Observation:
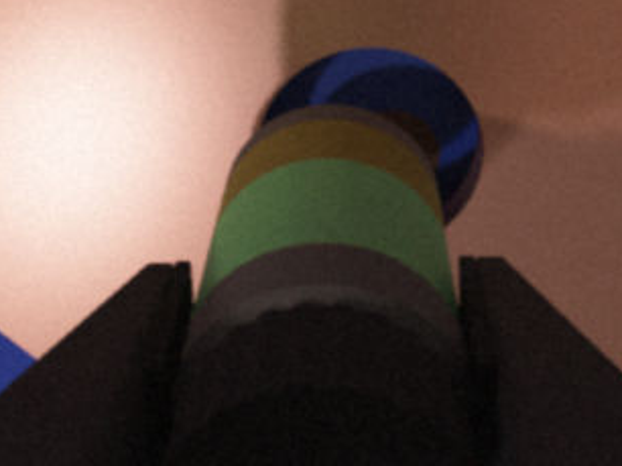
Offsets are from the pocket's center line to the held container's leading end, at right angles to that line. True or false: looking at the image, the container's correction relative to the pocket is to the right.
True
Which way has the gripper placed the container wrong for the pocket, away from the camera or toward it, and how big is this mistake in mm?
Away from the camera, 4 mm.
